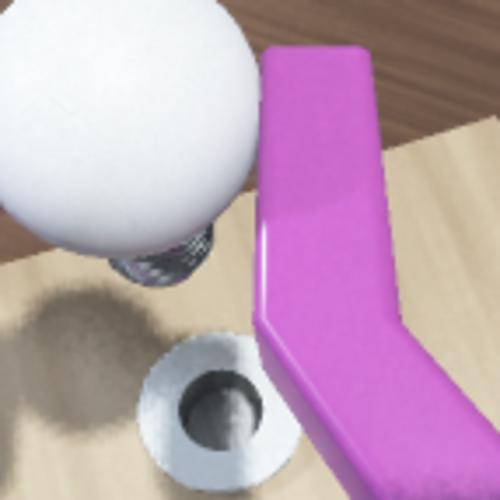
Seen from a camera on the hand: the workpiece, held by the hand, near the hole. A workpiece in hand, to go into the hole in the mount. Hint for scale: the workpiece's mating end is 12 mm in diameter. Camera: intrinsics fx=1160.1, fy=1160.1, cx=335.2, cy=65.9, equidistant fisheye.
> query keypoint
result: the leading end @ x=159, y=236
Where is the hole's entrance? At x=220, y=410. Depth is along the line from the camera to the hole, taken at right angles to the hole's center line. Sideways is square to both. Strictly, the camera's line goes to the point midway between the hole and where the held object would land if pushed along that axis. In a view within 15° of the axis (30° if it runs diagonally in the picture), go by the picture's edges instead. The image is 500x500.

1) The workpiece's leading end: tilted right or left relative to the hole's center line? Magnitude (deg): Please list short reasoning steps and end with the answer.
Leading end at x=159, y=236
30 mm back along its center line: x=108, y=89
If it were straight, that would be at x=109, y=88
The difference has a component of 0.9 px left
At about 12.62 px/mm, that's 0.9 / 12.62 = 0.1 mm
Its upper end leans asin(0.1 / 30) = 0° that way
So: 0°
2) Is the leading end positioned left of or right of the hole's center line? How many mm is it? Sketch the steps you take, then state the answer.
Leading end at x=159, y=236, hole at x=220, y=410
Gap along the axis ≈ 71.1 mm
Pushed straight in, it lands at x=221, y=409
Its miss has a component of 0.8 px right
Scale that way ≈ 6.31 px/mm
Offset = 0.8 / 6.31 = 0.1 mm
So: Right, 0.1 mm
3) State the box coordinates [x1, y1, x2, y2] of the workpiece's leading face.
[104, 185, 215, 289]
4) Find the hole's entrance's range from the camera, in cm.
18.6 cm
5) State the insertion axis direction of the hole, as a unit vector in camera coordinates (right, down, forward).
[0.00, 0.52, 0.86]
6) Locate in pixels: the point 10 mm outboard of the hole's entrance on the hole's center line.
x=214, y=393
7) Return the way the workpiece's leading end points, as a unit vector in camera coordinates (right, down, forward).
[0.00, 0.51, 0.86]
